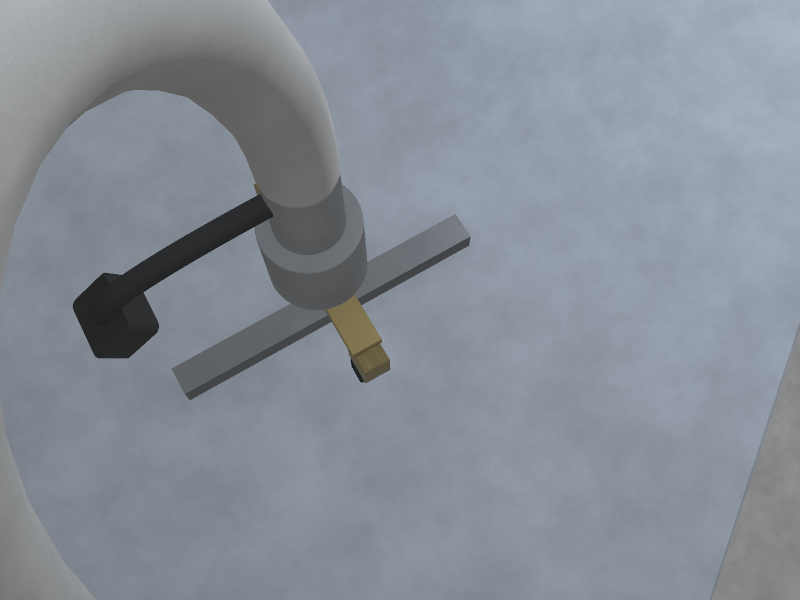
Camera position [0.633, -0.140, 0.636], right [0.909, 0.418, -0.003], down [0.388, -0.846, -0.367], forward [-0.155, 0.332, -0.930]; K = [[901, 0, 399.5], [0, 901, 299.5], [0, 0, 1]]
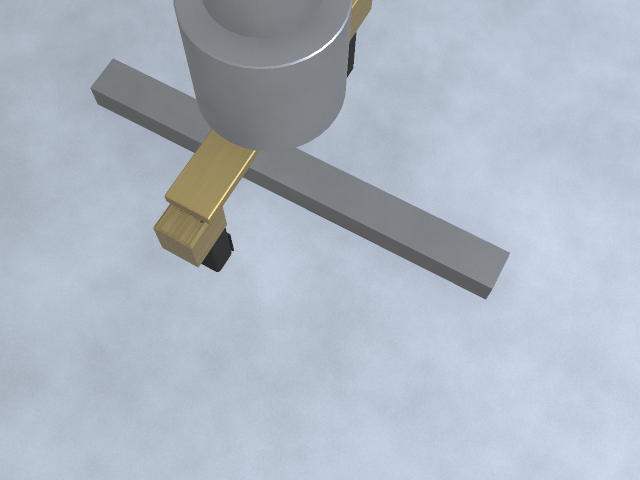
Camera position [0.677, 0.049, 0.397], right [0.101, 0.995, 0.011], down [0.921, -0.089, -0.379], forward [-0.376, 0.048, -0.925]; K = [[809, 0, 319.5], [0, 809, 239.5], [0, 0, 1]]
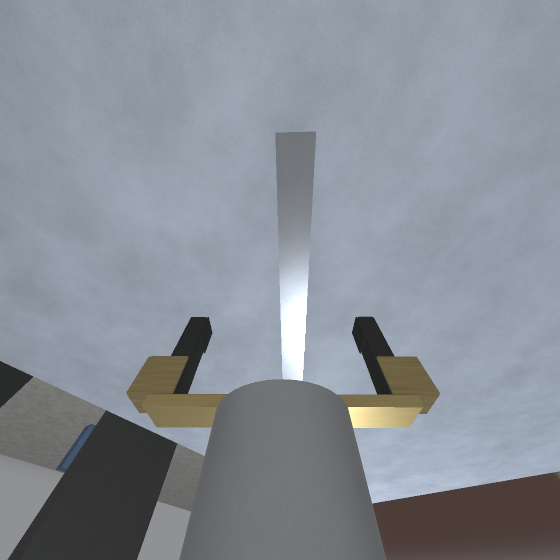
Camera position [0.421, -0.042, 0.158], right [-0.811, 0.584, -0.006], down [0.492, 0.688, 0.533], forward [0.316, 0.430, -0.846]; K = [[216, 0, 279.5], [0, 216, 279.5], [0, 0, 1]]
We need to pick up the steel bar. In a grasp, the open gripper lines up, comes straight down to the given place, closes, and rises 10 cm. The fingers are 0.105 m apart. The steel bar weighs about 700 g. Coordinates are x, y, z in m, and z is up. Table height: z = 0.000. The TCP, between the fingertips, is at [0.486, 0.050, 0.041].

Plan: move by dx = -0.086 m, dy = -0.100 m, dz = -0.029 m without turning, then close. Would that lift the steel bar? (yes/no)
no

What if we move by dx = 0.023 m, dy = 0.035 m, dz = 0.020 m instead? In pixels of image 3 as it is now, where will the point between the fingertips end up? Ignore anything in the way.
[284, 383]

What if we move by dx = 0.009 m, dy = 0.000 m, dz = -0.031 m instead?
[273, 304]

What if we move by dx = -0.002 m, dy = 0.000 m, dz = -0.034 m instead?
[283, 296]

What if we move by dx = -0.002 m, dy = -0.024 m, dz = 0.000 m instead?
[263, 302]

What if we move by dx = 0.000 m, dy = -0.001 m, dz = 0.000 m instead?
[280, 323]

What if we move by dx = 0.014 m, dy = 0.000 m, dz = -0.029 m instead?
[268, 308]

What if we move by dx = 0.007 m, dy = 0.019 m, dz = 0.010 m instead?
[288, 354]
